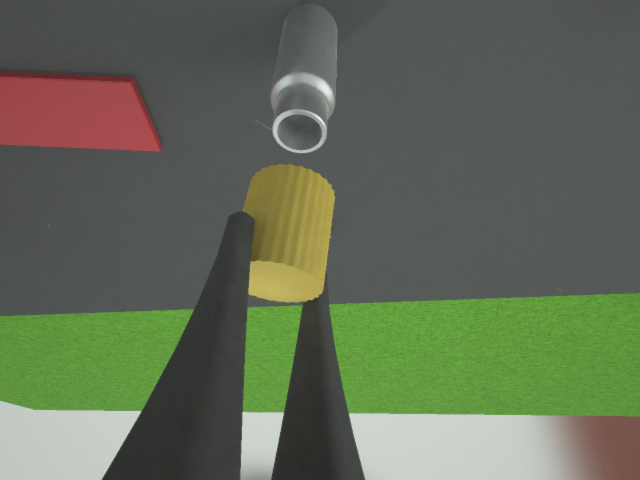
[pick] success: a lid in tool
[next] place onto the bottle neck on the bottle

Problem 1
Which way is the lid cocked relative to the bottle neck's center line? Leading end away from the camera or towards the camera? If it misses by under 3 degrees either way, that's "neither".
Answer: towards
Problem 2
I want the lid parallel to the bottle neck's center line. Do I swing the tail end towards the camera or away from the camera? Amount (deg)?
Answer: 4 degrees towards
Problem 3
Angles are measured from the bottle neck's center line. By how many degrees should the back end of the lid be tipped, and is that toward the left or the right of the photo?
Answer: 4°, toward the right.
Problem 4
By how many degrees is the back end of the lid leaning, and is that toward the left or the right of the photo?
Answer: 4°, toward the left.
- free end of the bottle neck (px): (299, 133)
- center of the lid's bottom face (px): (292, 192)
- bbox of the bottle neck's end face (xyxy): [272, 110, 327, 153]
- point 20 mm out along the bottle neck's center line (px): (294, 178)
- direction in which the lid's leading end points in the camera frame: [0.12, -0.86, 0.50]
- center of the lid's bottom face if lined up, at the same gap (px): (293, 192)
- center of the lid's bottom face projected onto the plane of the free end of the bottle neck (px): (298, 133)
